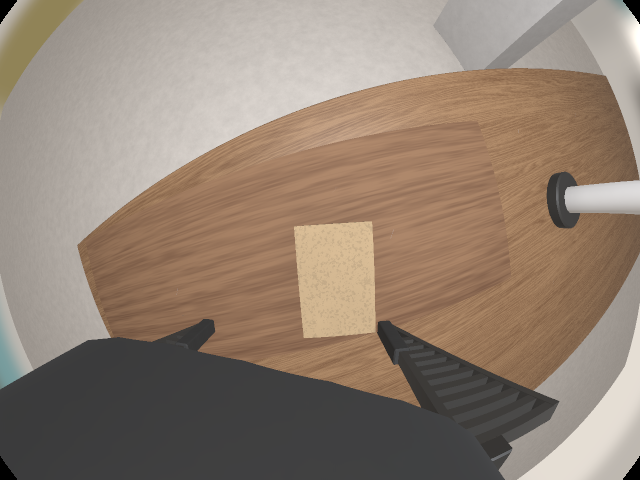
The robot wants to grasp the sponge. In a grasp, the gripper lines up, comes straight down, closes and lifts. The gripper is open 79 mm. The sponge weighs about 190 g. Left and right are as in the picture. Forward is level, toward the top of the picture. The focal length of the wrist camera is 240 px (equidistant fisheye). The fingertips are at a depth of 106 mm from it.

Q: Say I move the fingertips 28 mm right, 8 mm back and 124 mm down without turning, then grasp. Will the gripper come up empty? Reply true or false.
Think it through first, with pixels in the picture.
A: Open fingertips: [294, 283] and [374, 281]
Their height above the table: 19 mm
Way in: clear.
The fingers overlap it by 11 mm from their tips.
Width at the pads: 70 mm
Once gripped, the pads press on it head-on.
Weight: about 190 g
Center of mass: [335, 279], 3 mm horizontally from the middle of where it's gripped
The pads can hold that.
Answer: false

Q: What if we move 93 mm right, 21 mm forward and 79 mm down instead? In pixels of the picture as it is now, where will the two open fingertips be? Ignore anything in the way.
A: [372, 261] and [458, 257]

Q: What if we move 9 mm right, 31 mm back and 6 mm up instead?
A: [235, 383] and [391, 383]

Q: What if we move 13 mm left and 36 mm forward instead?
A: [185, 254] and [353, 253]

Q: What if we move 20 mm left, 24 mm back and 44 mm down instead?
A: [217, 329] and [330, 333]

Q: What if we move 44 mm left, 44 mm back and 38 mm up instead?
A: [130, 416] and [279, 453]

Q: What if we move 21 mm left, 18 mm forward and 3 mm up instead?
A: [171, 289] and [333, 294]

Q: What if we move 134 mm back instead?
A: [251, 472] and [356, 476]
